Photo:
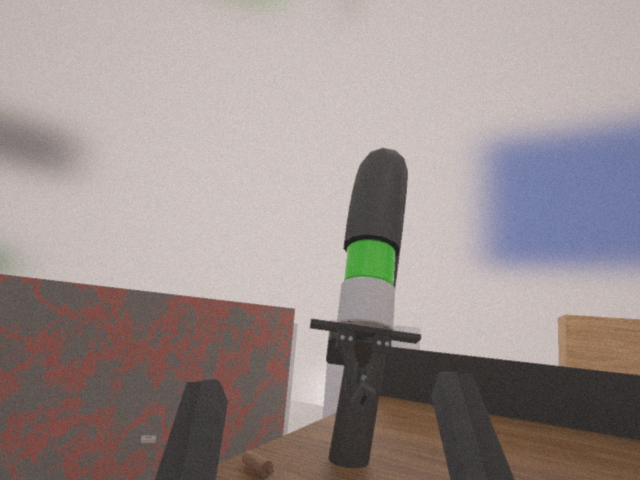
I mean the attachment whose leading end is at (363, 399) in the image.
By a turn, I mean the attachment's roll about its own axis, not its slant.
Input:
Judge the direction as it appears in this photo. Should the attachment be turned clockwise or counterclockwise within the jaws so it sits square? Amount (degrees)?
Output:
Counterclockwise, 21.7°
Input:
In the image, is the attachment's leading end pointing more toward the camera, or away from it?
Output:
Toward
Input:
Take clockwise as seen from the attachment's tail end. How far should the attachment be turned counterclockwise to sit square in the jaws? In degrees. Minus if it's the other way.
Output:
-21.7
